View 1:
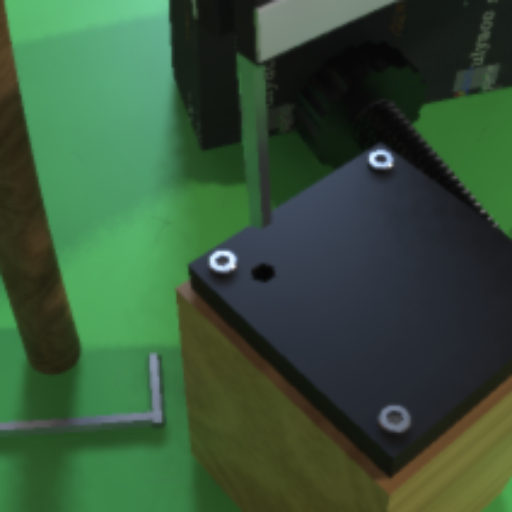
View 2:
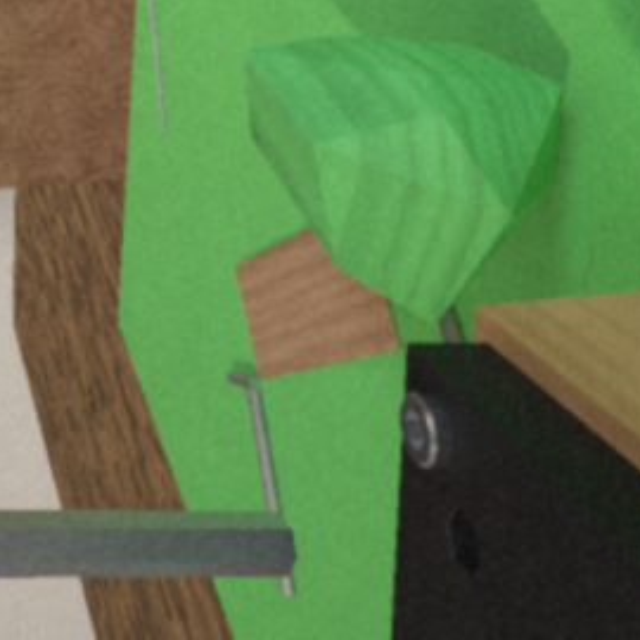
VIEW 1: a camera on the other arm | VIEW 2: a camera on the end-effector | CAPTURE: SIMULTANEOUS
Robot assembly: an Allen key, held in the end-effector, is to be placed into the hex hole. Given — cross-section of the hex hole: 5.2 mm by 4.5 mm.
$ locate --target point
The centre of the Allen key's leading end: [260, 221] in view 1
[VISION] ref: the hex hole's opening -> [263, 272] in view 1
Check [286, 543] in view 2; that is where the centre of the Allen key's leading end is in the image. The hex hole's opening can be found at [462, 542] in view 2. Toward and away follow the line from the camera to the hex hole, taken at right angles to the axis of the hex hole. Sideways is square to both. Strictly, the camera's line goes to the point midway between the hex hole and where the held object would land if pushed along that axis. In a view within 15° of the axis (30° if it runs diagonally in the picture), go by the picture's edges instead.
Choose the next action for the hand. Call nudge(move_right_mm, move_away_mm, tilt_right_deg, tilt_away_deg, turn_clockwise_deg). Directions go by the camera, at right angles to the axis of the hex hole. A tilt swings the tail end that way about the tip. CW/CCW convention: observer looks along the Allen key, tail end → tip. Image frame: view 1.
nudge(-0.1, 0.0, 0, 0, 0)
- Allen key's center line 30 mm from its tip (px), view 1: [253, 106]
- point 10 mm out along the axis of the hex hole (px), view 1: [261, 241]
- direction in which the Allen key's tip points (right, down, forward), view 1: [0.02, 0.66, 0.75]
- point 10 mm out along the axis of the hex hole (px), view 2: [353, 542]
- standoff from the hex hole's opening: 16.1 mm
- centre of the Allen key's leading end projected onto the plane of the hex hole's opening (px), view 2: [462, 542]
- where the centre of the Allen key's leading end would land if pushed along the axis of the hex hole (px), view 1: [263, 272]
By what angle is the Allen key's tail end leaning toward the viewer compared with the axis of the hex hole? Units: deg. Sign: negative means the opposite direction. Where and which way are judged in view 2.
0
